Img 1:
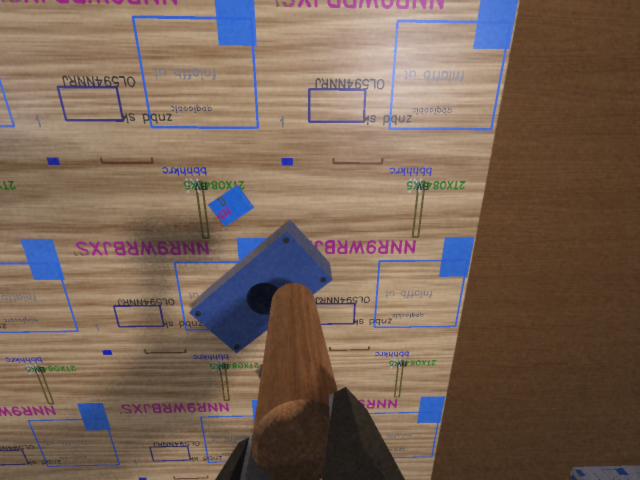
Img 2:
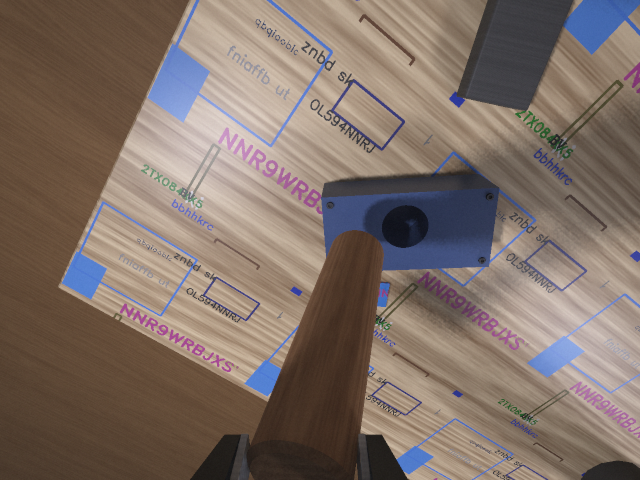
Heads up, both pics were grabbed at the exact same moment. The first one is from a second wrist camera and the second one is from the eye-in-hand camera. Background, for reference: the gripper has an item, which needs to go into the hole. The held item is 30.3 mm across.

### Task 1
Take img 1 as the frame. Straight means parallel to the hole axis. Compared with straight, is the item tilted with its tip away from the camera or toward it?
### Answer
It's tilted with its tip away from the camera.
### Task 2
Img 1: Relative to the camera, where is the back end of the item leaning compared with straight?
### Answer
Toward the camera
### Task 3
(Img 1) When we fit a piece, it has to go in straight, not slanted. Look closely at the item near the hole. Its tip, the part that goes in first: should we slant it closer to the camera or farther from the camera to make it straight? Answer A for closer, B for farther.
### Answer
A
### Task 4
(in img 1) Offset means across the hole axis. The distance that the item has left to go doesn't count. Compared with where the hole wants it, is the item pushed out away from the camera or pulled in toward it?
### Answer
Pulled in
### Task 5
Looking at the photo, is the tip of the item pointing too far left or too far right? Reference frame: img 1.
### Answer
It's pointing too far left.
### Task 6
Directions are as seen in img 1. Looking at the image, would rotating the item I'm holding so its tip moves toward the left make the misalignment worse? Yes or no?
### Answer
Yes
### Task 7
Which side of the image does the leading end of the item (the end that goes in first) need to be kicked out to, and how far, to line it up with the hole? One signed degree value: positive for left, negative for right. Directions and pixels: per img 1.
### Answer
-2°
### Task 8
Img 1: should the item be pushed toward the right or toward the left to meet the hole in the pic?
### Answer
toward the left
